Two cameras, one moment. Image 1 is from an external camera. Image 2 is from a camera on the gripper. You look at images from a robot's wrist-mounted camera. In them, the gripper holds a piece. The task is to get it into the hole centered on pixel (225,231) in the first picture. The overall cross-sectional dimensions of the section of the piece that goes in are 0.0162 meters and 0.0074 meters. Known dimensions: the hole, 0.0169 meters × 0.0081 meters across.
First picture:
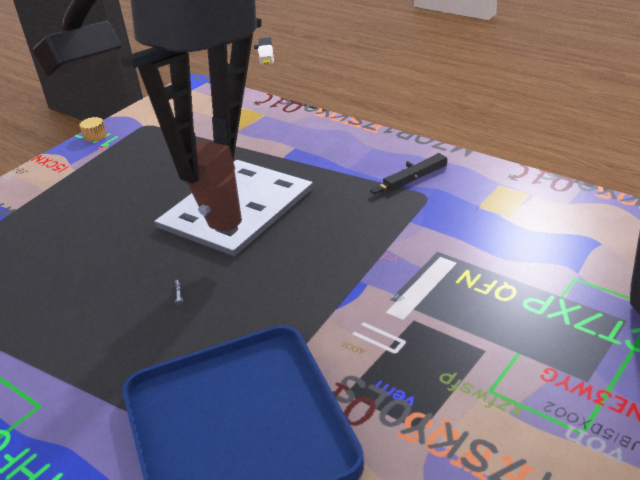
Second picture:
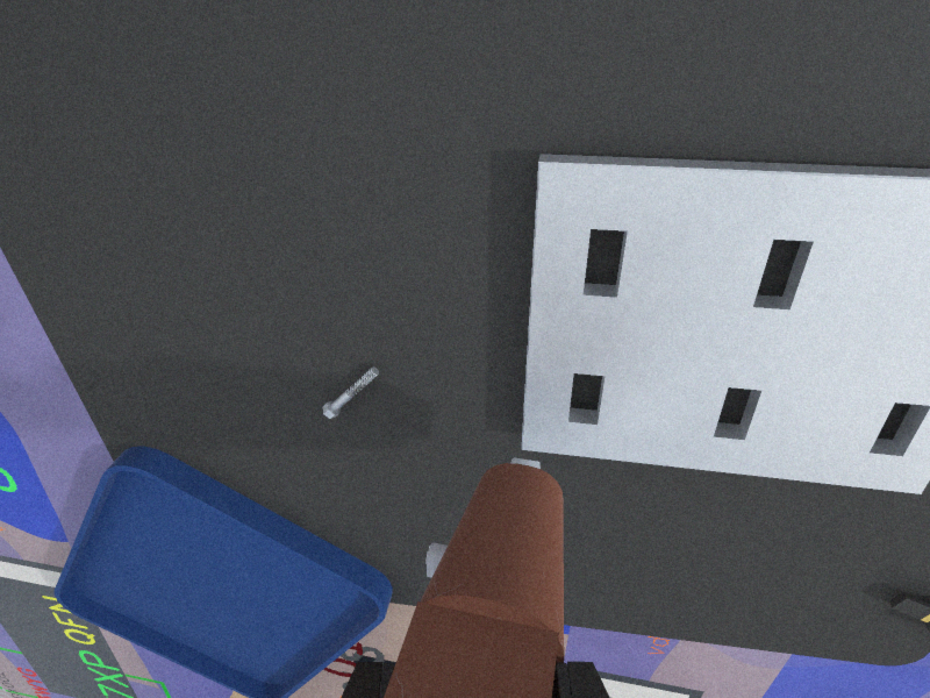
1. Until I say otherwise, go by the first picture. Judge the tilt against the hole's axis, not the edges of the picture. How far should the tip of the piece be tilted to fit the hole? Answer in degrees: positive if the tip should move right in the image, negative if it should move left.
-5°
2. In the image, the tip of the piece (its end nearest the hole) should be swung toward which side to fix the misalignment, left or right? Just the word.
left
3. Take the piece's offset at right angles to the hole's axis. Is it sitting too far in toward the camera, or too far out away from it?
Too far in toward the camera
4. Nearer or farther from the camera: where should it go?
farther
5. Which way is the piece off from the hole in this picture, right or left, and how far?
Right, 1.5 mm
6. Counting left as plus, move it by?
1.5 mm
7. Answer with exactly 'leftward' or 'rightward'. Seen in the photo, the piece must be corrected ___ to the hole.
leftward
